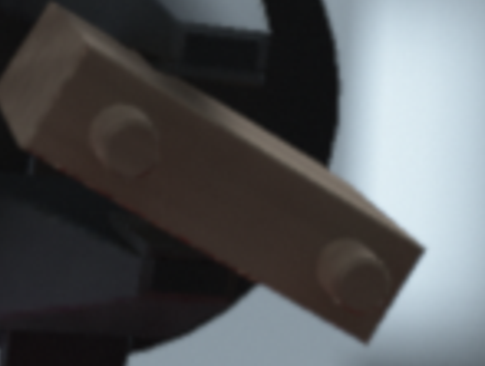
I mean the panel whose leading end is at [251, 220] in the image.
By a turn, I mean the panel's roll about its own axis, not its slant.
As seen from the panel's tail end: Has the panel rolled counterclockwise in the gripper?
Yes
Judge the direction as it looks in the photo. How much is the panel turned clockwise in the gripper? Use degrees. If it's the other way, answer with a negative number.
24.2
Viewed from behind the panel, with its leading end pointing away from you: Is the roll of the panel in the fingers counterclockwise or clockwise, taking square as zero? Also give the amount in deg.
Counterclockwise, 24.2 deg
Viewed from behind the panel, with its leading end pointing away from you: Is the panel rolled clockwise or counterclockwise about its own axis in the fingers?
Counterclockwise
